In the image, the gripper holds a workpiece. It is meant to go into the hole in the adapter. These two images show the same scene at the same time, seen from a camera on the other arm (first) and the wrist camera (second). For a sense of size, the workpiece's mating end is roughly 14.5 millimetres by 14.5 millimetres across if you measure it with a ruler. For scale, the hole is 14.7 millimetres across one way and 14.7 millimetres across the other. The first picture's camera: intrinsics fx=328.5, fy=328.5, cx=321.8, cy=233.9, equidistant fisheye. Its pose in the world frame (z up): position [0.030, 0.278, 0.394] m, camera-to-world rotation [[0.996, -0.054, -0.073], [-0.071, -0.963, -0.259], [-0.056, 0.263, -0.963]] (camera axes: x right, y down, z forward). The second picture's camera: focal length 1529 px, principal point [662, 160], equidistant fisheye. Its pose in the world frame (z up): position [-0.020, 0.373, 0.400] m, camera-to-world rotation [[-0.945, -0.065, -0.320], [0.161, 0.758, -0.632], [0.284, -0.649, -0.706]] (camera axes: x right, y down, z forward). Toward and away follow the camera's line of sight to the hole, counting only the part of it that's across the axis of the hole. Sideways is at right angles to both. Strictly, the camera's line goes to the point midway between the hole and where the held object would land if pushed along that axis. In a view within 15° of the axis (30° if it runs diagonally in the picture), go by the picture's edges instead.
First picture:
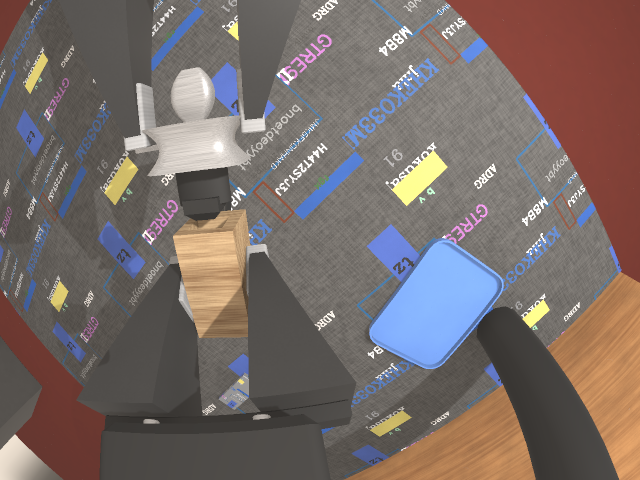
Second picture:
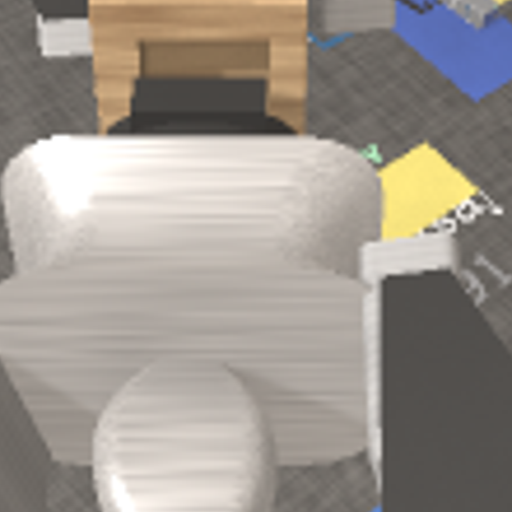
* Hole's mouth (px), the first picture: [208, 223]
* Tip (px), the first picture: [207, 216]
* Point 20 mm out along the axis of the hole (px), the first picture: [201, 174]
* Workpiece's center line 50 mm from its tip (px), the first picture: [192, 91]
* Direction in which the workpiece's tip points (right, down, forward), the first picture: [0.06, 0.93, 0.35]
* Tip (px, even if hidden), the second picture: [204, 105]
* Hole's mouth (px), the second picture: [205, 89]
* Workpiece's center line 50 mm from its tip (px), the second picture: [184, 477]
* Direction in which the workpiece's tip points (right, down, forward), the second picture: [-0.17, -0.69, 0.70]
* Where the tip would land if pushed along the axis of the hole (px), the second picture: [205, 89]
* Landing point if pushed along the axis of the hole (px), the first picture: [208, 223]
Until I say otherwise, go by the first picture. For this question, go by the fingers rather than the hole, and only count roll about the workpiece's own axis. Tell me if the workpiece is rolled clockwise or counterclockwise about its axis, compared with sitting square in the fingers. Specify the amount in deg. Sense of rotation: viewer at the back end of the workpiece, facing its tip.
Clockwise, 11 deg
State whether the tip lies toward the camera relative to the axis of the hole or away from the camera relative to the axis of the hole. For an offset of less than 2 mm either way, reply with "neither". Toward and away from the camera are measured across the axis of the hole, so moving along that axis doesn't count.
neither
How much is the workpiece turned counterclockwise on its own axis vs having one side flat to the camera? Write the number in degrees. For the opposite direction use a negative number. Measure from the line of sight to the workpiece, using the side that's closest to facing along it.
-18
